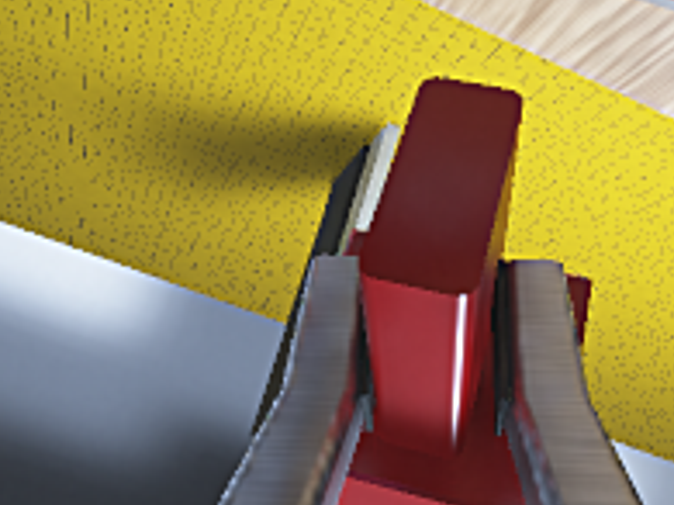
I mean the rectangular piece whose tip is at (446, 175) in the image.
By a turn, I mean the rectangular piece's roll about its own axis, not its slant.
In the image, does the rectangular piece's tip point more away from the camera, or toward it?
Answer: toward
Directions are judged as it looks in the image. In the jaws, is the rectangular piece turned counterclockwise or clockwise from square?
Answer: clockwise
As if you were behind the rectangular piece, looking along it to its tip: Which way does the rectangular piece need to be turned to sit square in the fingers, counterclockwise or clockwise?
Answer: clockwise
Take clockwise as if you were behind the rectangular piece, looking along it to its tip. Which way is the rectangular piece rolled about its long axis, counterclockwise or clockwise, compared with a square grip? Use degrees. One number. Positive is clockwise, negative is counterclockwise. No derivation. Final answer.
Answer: -13
